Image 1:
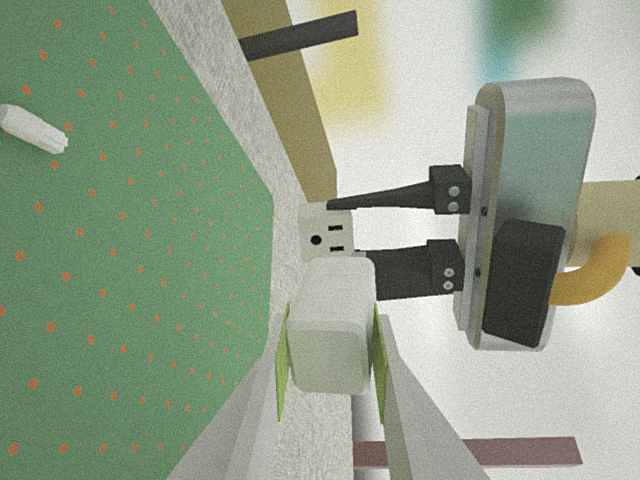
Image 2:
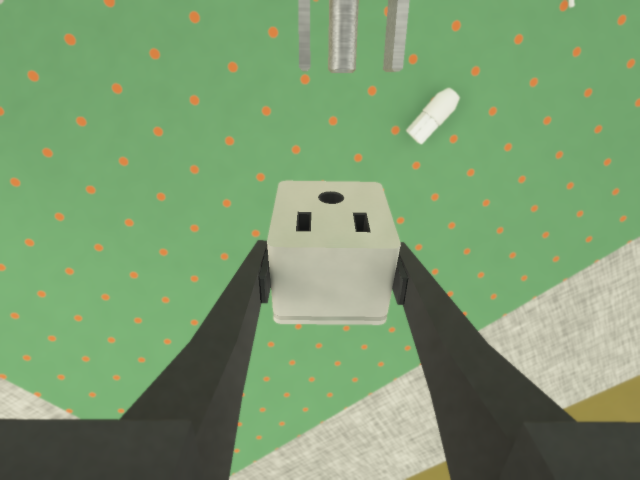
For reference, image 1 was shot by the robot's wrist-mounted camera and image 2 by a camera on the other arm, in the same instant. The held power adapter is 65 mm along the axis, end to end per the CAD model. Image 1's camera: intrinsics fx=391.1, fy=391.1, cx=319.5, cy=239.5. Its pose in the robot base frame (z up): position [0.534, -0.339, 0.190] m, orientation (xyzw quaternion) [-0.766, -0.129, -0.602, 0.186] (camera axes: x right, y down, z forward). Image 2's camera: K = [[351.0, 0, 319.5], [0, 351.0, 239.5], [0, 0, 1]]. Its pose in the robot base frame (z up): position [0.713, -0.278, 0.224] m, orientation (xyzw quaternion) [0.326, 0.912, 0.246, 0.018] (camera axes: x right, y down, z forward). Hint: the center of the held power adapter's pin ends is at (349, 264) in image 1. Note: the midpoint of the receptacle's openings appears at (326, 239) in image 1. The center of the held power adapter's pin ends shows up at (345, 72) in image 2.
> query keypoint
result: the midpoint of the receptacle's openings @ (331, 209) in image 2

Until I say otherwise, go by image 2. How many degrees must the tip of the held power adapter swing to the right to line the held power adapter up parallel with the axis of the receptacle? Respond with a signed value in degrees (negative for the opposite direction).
-1
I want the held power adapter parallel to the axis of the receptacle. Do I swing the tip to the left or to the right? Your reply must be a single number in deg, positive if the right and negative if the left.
-1
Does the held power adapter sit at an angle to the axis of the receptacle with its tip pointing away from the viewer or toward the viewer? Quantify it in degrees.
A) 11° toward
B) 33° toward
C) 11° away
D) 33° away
A
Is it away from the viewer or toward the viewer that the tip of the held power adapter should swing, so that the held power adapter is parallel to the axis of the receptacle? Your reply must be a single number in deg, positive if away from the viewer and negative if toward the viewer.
11
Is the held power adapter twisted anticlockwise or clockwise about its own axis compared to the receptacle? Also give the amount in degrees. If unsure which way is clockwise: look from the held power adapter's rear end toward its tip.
anticlockwise, 2°
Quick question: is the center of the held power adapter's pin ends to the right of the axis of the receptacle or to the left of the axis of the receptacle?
right
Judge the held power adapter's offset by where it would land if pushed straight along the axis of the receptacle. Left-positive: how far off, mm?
-1.2 mm
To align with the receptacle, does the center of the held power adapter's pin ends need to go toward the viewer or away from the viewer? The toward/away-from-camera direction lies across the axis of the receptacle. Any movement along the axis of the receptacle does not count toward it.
away
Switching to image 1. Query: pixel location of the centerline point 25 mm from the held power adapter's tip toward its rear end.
(342, 294)
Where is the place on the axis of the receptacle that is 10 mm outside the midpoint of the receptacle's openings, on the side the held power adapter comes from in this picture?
(327, 247)
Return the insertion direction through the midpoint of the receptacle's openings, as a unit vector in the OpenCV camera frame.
[-0.01, -0.43, 0.90]
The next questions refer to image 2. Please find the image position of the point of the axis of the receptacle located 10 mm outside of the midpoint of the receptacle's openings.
(333, 169)
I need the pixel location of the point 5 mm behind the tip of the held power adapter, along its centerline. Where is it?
(346, 35)
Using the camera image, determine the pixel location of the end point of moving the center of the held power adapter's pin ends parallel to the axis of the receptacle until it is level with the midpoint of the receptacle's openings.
(336, 233)
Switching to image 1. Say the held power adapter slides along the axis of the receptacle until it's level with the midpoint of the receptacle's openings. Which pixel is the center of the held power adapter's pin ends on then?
(344, 236)
